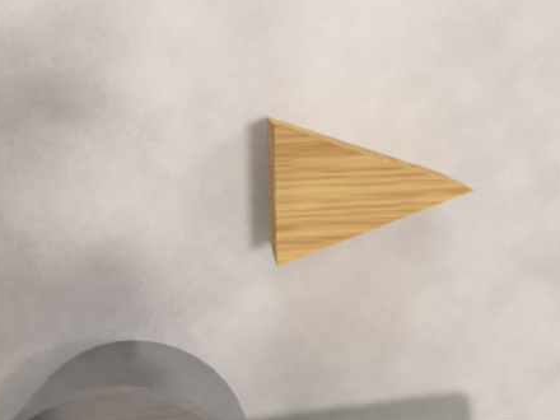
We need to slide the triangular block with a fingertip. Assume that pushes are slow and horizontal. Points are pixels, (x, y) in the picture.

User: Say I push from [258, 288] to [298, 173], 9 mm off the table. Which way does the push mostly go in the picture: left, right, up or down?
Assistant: up

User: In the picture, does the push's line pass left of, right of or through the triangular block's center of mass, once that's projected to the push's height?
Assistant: Left of it

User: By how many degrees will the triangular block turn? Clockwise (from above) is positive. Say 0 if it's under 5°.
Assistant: 39
